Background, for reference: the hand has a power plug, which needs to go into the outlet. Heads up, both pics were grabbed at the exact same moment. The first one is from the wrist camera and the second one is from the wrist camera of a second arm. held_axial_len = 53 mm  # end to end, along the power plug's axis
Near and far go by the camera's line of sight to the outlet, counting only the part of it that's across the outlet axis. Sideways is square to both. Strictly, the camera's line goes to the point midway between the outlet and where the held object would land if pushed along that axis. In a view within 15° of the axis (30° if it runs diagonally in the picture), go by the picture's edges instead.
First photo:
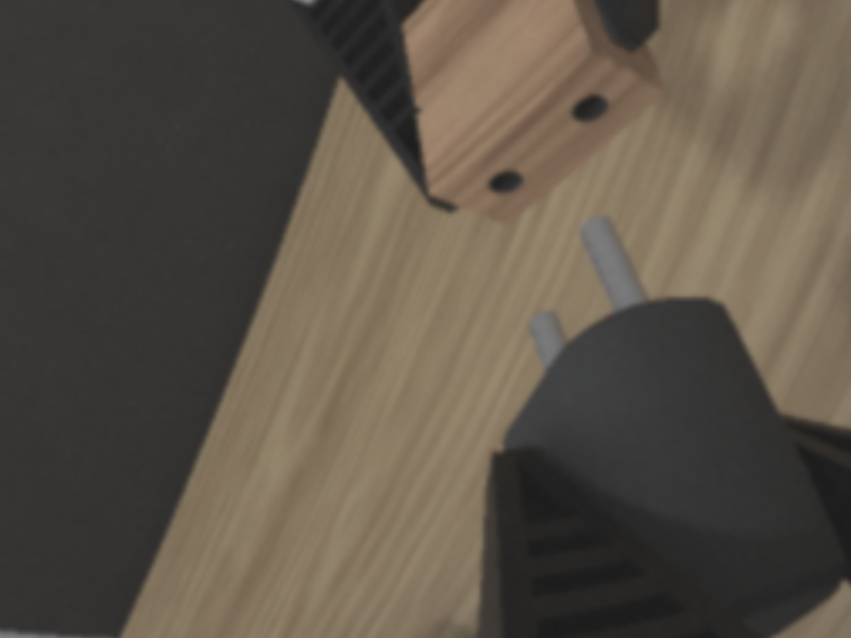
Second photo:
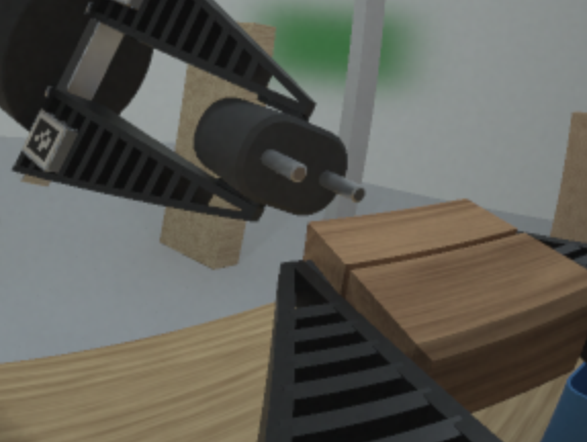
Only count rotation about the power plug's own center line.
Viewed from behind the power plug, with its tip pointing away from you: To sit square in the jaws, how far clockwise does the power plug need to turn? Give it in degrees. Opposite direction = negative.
-2
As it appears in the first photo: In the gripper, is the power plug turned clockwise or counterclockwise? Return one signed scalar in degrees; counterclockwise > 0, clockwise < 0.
-2
